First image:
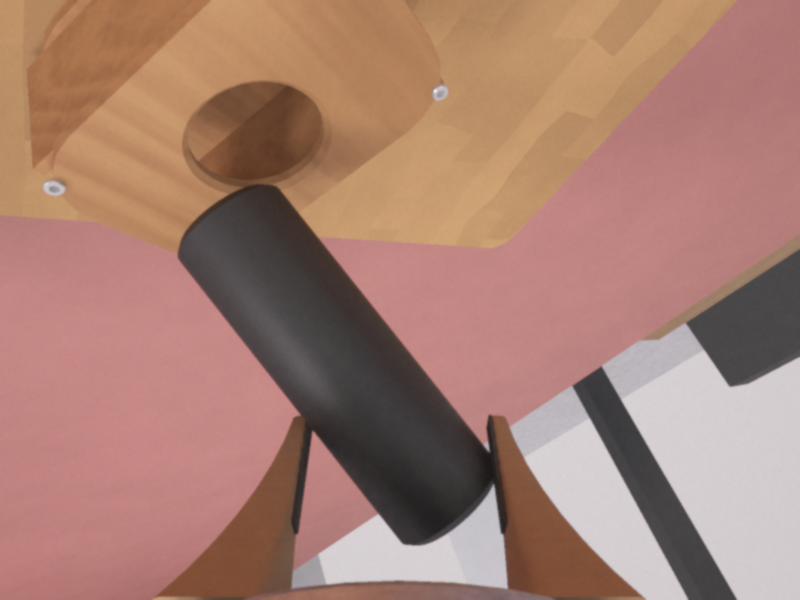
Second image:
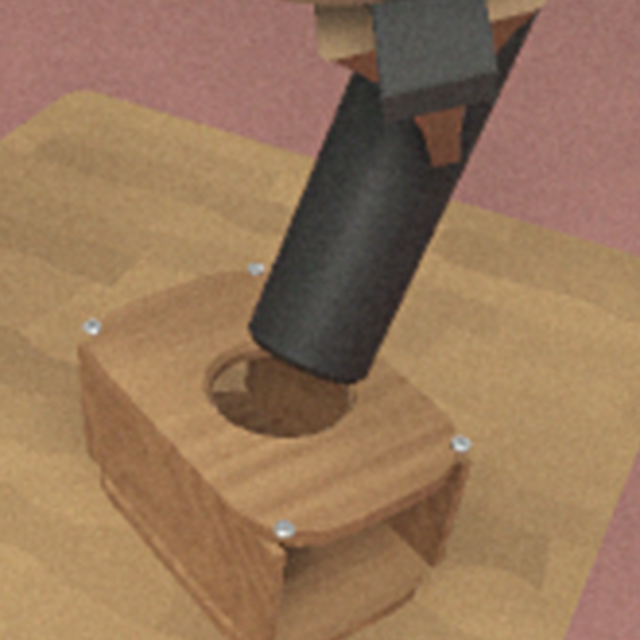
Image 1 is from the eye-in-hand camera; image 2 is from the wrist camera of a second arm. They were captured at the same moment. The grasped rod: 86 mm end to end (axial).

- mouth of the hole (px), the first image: (260, 143)
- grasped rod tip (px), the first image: (225, 218)
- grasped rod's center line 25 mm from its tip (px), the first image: (290, 300)
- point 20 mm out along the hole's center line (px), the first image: (279, 202)
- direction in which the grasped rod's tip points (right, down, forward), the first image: [-0.62, -0.78, 0.03]
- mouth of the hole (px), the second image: (280, 386)
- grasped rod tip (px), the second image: (303, 359)
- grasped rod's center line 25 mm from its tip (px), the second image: (351, 251)
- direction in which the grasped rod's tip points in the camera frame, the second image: [-0.38, 0.83, 0.41]
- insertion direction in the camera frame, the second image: [-0.05, 0.65, 0.76]
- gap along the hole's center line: 18.3 mm
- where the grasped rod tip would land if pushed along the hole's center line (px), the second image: (295, 422)
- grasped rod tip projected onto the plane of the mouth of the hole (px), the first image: (211, 164)
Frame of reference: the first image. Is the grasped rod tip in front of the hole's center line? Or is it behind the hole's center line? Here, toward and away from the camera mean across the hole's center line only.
behind
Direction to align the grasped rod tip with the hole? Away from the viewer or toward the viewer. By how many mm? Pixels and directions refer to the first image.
2.9 mm toward
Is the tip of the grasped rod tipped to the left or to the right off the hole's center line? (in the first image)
left
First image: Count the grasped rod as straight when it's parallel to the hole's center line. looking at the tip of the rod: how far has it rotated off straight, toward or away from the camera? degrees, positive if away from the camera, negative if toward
-22°
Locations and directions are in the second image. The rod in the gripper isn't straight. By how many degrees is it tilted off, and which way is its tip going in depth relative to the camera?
25°, tip toward the camera
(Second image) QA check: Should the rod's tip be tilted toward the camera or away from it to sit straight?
The tip should be tilted 25° away from the camera.
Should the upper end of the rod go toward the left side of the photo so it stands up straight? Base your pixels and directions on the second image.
Yes
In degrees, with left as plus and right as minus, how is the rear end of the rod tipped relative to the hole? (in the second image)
-17°
